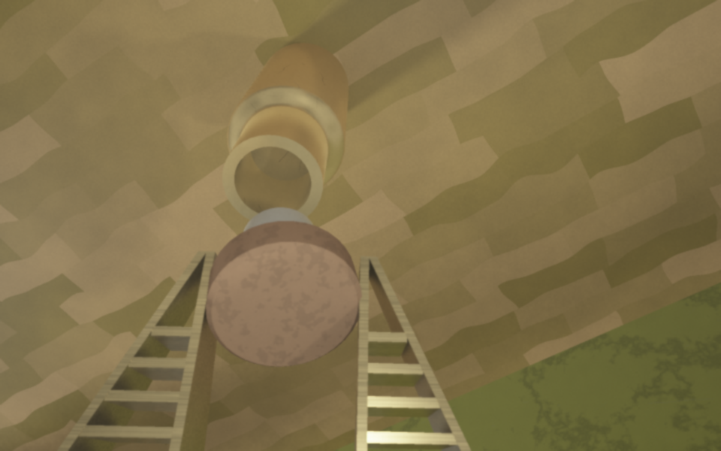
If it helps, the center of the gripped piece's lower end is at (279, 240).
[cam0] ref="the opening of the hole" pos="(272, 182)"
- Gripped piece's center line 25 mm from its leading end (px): (286, 310)
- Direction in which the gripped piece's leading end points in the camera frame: [-0.18, -0.48, 0.86]
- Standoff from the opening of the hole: 29.0 mm
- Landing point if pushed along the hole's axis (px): (293, 185)
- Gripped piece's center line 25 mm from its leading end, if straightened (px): (262, 310)
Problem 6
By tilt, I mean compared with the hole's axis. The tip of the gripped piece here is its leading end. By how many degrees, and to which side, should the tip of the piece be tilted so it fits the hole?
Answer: 9.7° to the right
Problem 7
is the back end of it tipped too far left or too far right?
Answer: right
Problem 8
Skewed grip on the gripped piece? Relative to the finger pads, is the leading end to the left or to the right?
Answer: Left
